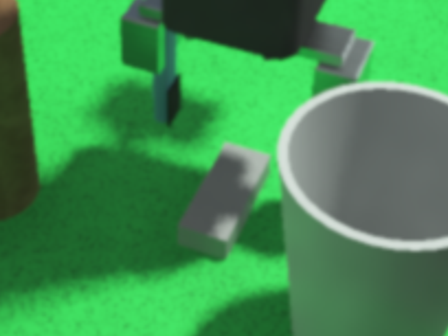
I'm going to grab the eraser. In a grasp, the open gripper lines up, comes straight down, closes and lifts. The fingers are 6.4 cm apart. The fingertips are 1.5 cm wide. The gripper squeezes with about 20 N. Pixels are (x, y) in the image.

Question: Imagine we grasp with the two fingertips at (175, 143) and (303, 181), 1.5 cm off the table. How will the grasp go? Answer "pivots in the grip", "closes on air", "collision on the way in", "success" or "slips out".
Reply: closes on air
